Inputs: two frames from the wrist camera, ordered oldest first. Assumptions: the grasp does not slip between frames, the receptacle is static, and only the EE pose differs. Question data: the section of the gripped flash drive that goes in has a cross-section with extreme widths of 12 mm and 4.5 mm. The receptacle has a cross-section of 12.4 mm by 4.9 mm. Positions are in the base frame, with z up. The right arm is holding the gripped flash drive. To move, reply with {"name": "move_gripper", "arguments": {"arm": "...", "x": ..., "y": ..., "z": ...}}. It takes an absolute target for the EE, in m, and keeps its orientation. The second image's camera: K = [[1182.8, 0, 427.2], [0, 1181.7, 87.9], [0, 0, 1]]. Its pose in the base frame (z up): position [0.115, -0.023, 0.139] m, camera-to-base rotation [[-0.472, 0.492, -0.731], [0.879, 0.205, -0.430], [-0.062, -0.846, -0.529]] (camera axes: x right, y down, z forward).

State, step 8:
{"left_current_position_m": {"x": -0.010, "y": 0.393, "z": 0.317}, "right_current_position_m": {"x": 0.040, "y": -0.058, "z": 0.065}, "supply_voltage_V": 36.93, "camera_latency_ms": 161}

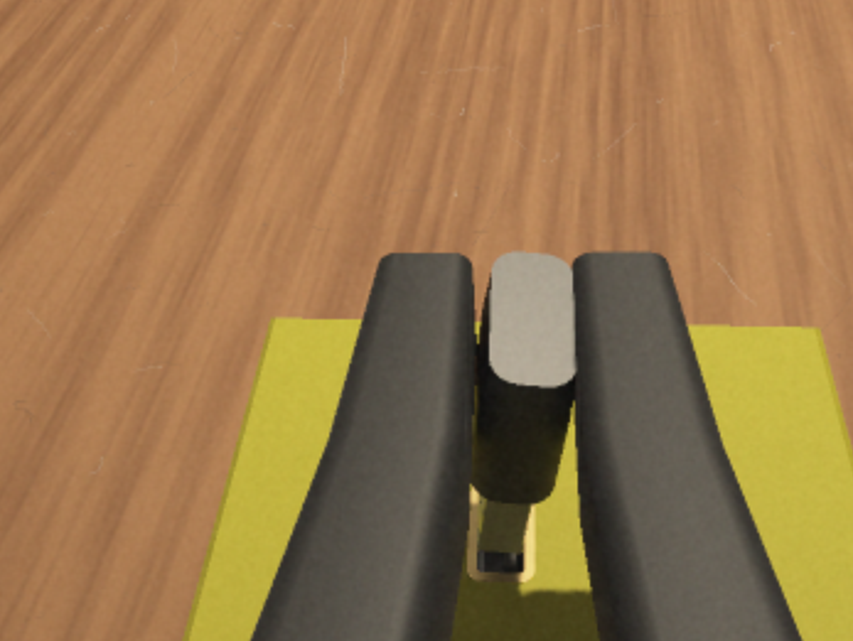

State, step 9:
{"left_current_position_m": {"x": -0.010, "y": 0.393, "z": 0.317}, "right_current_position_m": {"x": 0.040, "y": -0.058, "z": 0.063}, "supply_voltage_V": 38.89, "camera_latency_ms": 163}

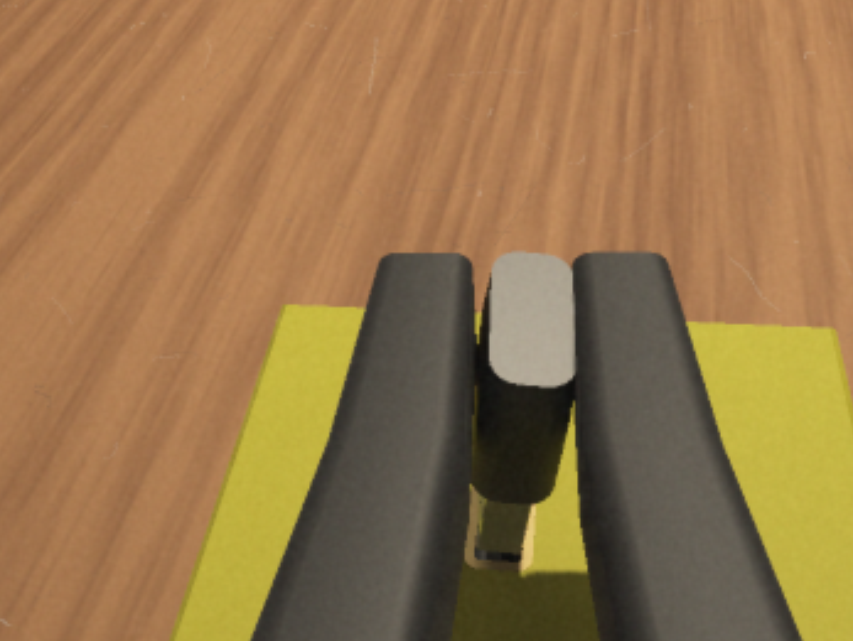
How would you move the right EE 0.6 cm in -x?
{"name": "move_gripper", "arguments": {"arm": "right", "x": 0.034, "y": -0.058, "z": 0.063}}

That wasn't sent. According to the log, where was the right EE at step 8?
{"x": 0.040, "y": -0.058, "z": 0.065}
